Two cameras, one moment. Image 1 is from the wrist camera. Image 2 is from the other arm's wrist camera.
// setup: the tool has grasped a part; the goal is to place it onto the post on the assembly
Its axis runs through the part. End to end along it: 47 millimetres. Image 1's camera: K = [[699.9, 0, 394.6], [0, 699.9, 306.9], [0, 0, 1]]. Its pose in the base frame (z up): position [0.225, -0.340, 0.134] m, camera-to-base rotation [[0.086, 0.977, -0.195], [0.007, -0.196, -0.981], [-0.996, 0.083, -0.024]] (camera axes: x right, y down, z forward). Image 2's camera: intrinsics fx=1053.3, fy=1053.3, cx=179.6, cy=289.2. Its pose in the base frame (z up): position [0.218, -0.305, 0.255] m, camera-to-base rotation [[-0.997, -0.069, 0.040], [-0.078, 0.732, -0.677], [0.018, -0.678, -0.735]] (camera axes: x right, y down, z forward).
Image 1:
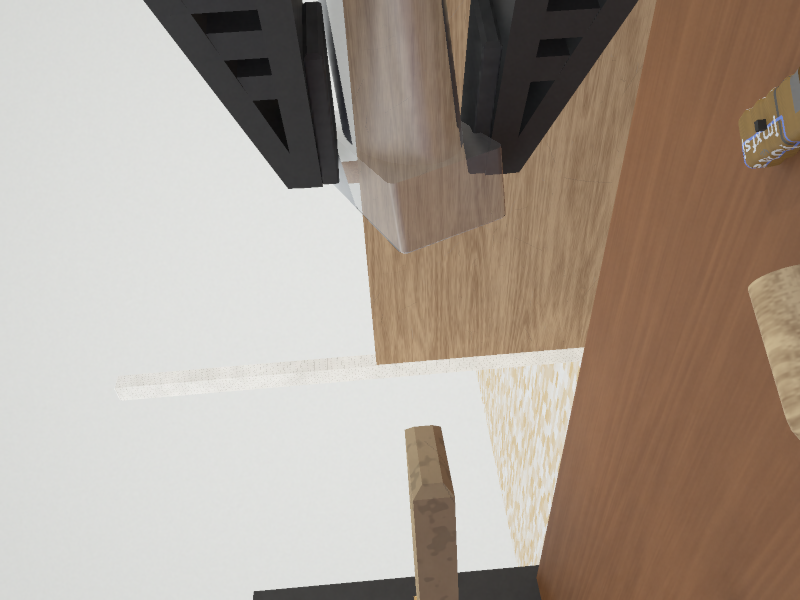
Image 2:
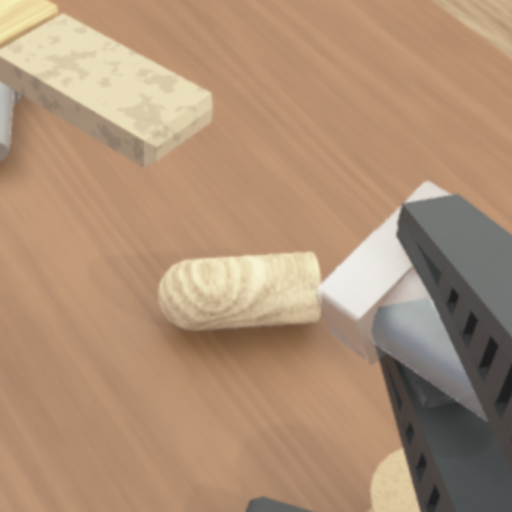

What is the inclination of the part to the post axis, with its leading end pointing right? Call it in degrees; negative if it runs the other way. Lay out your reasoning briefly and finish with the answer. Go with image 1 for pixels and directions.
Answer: Leading end at [409, 196]
20 mm back along its center line: [386, 49]
If it were straight, that would be at [400, 42]
The difference has a component of 14.1 px left
At about 8.06 px/mm, that's 14.1 / 8.06 = 1.7 mm
Its back end leans asin(1.7 / 20) = 5° that way, so its leading end points right
Answer: 5
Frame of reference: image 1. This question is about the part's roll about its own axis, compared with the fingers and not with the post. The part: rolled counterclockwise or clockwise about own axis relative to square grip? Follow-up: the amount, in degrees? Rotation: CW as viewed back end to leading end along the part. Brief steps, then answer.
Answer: Across its leading end, its midline runs from [360, 213] to [457, 179]
Square in the fingers, that would run from [356, 205] to [463, 187]
So it's rolled about 20° counterclockwise
Answer: 20° counterclockwise
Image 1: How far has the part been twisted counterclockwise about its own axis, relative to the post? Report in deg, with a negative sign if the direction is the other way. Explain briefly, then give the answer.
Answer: Across its leading end, its midline runs from [360, 213] to [457, 179]
Matched to the post, that would run from [356, 205] to [463, 186]
So it's rolled about 20° counterclockwise
Answer: 20
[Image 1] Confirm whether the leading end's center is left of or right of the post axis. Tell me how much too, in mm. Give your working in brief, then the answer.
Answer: Leading end at [409, 196], post at [427, 452]
Gap along the axis ≈ 46.7 mm
Pushed straight on, it lands at [425, 466]
Its miss has a component of 3.3 px left
Scale that way ≈ 5.9 px/mm
Offset = 3.3 / 5.9 = 0.6 mm
Answer: 0.6 mm left
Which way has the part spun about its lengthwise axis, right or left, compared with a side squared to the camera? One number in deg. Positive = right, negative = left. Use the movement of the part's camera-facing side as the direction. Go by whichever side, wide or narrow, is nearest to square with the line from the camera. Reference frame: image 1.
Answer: 21
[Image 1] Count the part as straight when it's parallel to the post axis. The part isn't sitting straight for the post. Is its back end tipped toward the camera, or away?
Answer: Toward
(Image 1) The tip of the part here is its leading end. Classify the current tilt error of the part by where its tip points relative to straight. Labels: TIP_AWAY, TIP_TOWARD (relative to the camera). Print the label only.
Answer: TIP_AWAY
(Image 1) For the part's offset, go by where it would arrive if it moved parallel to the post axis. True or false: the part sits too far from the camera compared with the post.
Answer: False
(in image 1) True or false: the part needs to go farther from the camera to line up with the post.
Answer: True
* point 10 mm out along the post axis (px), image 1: [424, 403]
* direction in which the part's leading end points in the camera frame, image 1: [0.15, 0.80, 0.58]
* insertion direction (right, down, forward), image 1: [0.06, 0.90, 0.43]
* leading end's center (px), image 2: [378, 258]
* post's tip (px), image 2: [184, 134]
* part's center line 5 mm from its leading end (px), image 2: [400, 273]
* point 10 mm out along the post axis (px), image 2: [225, 156]
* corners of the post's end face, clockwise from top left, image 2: [156, 147], [212, 107], [211, 121], [156, 161]
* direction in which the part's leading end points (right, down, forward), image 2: [-0.63, -0.51, 0.59]
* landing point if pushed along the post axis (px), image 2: [172, 139]
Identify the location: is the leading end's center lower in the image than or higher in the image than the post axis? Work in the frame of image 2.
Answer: lower
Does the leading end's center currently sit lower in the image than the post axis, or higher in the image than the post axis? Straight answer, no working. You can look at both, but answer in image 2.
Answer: lower
